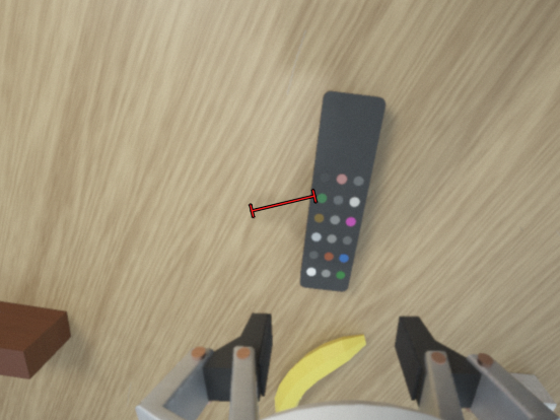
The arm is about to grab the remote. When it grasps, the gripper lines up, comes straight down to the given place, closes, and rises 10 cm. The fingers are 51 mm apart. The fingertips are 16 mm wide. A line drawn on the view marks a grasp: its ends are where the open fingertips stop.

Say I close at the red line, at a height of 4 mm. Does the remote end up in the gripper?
No.
